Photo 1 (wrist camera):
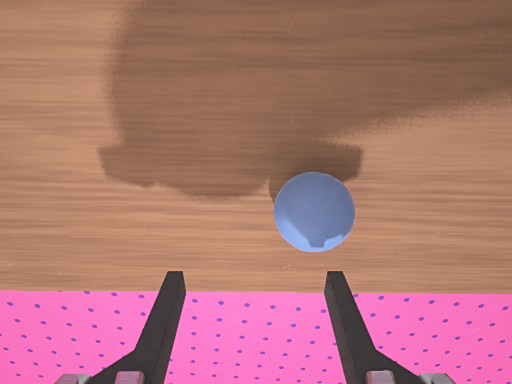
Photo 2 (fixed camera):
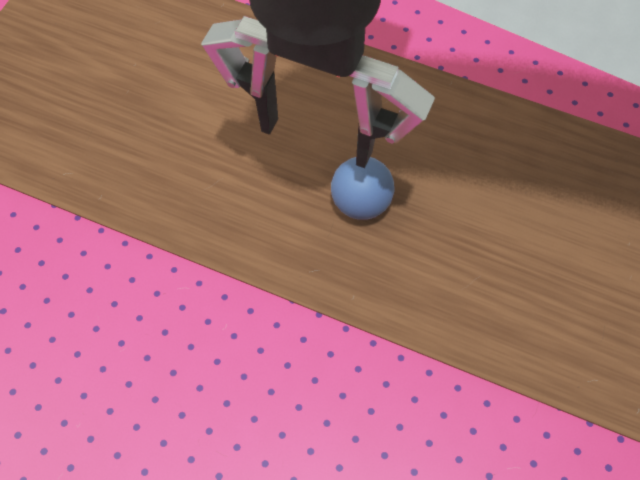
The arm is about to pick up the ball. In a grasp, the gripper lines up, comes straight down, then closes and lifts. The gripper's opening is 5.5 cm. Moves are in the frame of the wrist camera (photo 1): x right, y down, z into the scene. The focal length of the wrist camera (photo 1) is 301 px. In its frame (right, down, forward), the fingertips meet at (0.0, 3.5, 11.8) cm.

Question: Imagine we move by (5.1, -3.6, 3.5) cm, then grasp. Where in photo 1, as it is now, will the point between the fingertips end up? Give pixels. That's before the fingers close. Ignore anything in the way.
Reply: (356, 190)

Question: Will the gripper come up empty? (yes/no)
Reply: yes

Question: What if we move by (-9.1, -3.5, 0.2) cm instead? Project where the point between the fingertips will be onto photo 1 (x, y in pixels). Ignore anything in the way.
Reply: (26, 192)

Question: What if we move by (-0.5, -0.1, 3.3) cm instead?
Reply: (246, 260)

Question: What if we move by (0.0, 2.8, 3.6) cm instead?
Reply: (255, 316)

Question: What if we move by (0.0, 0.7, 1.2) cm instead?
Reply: (255, 290)

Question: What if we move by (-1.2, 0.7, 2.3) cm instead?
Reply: (228, 281)

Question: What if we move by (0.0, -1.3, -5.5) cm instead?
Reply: (253, 300)

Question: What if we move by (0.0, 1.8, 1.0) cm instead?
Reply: (255, 318)

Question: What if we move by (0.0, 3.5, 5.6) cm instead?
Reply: (255, 314)
